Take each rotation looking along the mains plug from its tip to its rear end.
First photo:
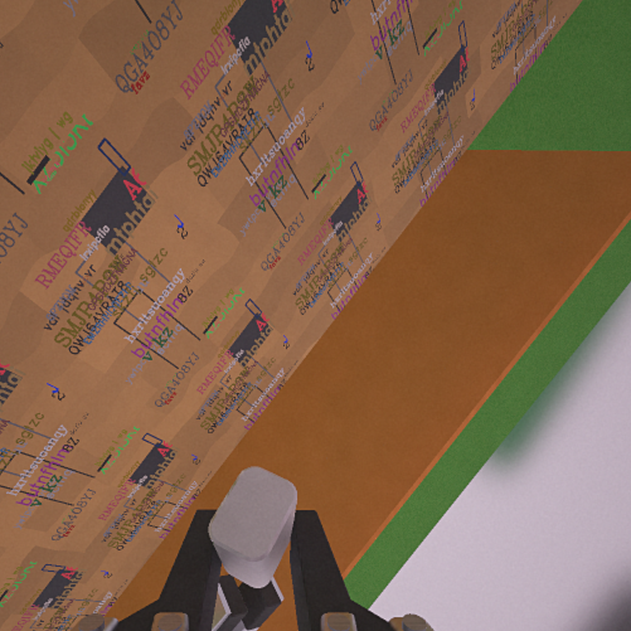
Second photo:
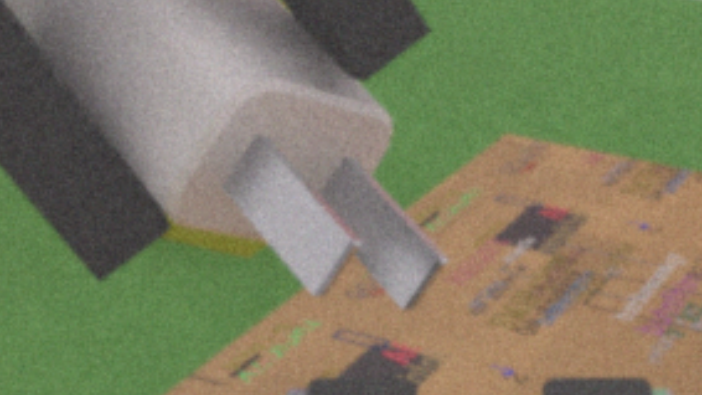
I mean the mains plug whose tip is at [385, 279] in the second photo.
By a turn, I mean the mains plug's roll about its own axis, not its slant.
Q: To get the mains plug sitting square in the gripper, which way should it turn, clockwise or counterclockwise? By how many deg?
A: 28° clockwise
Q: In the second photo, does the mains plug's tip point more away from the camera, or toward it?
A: toward
